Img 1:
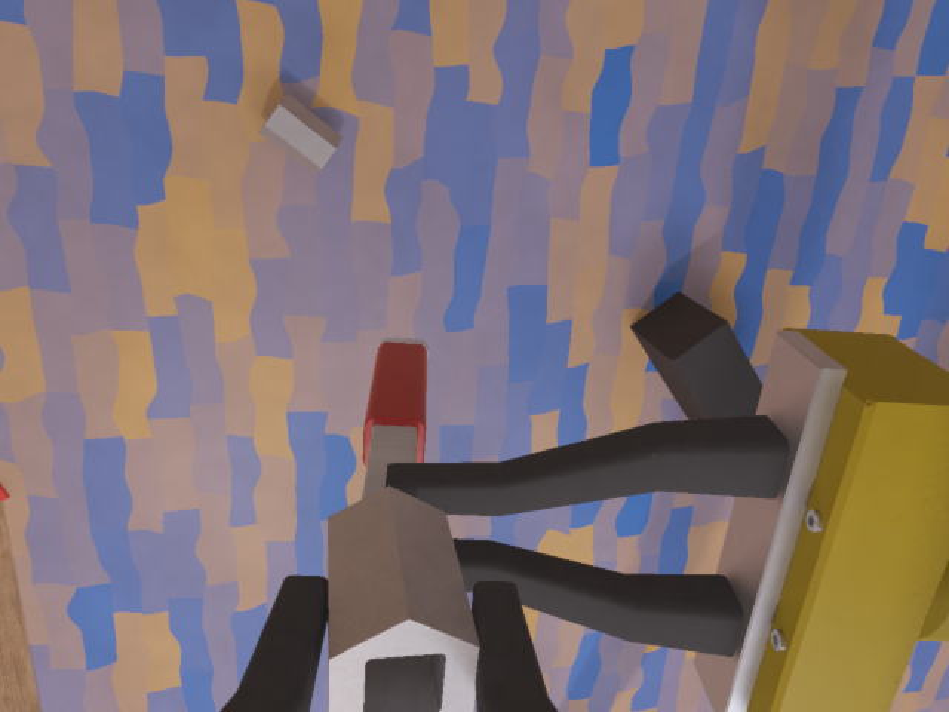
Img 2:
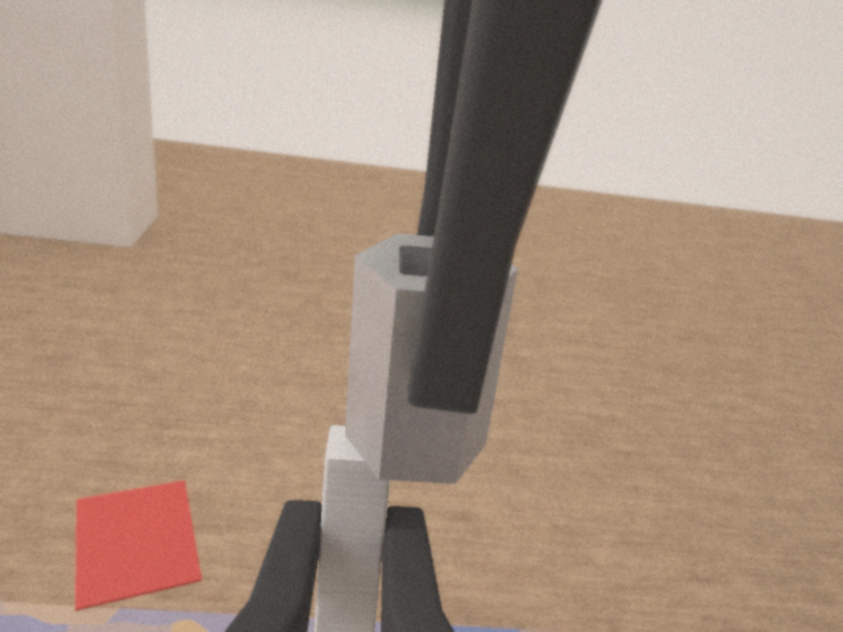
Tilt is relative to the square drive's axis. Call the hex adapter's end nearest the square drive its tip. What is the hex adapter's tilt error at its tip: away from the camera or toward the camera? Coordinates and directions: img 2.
The tip is off by 8° away from the camera.
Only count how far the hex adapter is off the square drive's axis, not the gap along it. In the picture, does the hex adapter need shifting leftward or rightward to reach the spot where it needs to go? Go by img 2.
It needs shifting leftward.
